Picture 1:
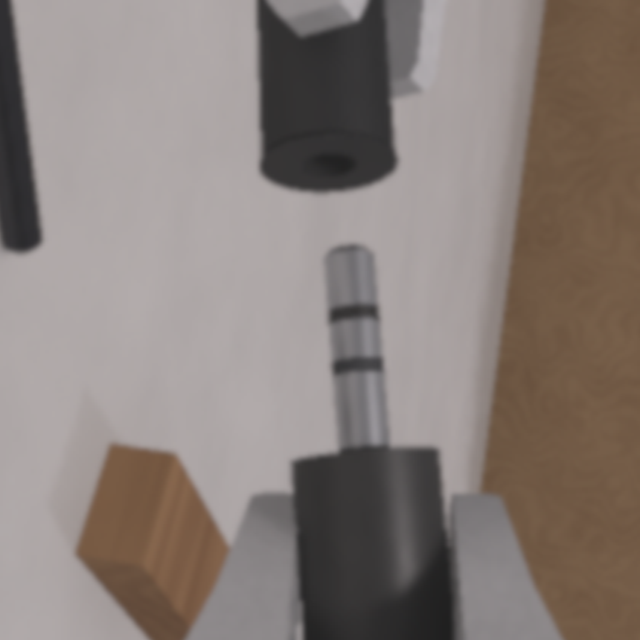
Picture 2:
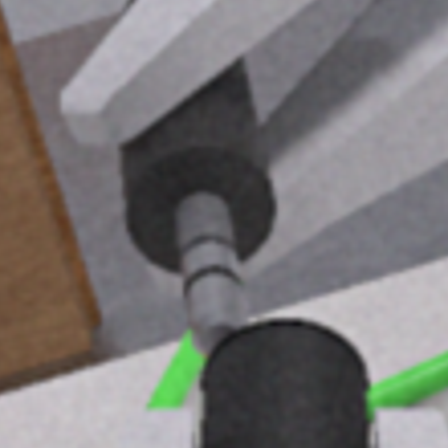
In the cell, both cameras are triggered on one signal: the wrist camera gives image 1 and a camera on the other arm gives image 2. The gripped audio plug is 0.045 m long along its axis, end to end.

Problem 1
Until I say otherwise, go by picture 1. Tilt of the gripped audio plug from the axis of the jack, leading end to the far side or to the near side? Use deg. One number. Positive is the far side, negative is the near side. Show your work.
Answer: If it were straight, the gripped audio plug would be seen about 69° from end-on
It's seen about 76° from end-on
Its tail end leans 76 - 69 = 7° to the far side, so its leading end points to the near side
=> -7
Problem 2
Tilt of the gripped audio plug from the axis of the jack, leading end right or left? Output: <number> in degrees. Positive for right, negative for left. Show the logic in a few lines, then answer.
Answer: Leading end at [348, 248]
20 mm back along its center line: [372, 550]
If it were straight, that would be at [364, 547]
The difference has a component of 8.1 px right
At about 15.76 px/mm, that's 8.1 / 15.76 = 0.5 mm
Its tail end leans asin(0.5 / 20) = 1° that way, so its leading end points left
=> -1
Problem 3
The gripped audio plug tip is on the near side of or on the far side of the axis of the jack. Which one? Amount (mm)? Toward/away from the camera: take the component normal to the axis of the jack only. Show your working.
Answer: Picture 1: leading end at [348, 248], jack at [328, 164]
Picture 2: leading end at [221, 341], jack at [285, 386]
Let g be the gap along the axis, d the offset away from picture 1's camera, and s the offset to the right in picture 1
s ≈ 1.0 mm
In picture 1 it looks 5.8 mm out along the axis: 0.91 g + 0.41 d = 5.8
In picture 2 it looks -3.7 mm across the axis (right is positive): -0.91 d - 0.41 s = -3.7
Solving: g = 4.7 mm, d = 3.6 mm
=> far side, 3.6 mm
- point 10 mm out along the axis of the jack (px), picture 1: [335, 306]
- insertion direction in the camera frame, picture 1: [-0.06, -0.92, 0.38]
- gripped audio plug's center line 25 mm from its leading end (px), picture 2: [188, 129]
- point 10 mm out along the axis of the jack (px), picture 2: [285, 279]
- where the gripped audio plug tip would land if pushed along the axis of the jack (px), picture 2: [218, 394]
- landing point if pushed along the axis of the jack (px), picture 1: [344, 185]
